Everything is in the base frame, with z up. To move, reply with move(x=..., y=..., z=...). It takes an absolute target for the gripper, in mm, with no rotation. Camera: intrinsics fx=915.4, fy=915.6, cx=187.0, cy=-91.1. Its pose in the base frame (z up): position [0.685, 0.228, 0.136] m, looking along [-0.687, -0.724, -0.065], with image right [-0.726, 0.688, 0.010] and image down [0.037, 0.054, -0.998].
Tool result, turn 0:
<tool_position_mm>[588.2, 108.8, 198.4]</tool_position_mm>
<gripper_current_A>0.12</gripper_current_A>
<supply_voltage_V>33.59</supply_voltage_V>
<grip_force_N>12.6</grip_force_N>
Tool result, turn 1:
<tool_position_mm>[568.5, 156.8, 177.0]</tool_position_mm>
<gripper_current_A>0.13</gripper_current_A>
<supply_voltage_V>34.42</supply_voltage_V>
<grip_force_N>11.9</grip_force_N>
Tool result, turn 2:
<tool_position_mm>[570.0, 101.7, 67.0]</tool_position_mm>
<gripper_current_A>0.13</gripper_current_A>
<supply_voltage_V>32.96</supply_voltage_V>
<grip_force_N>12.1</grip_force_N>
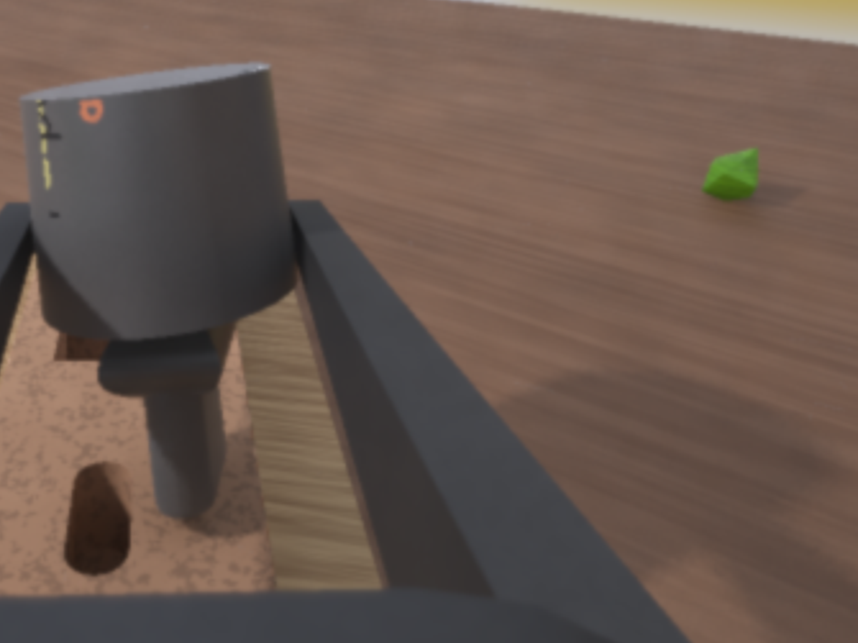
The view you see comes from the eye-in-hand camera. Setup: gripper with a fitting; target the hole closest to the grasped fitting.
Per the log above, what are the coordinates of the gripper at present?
[570.0, 101.7, 67.0]

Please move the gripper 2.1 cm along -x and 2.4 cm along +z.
move(x=549.0, y=101.7, z=91.0)

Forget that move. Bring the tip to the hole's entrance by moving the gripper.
move(x=585.1, y=94.5, z=64.3)

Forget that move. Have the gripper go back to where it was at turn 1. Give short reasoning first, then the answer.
Now at [570.0, 101.7, 67.0]
Move by [-1.5, 55.1, 110.0]
x: 570.0 - 1.5 = 568.5
y: 101.7 + 55.1 = 156.8
z: 67.0 + 110.0 = 177.0
Final answer: move(x=568.5, y=156.8, z=177.0)
